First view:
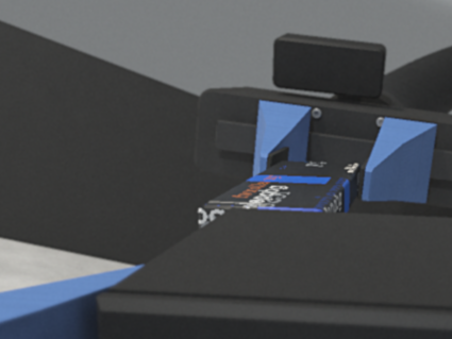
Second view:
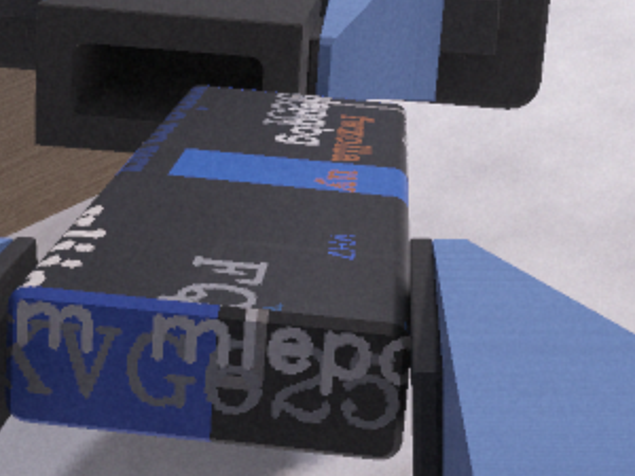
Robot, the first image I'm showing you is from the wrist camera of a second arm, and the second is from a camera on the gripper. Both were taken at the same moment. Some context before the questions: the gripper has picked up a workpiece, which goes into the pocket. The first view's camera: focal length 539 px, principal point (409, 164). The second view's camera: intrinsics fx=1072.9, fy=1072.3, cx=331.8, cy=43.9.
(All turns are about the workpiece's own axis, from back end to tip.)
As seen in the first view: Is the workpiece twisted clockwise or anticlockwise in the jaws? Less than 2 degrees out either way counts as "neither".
anticlockwise
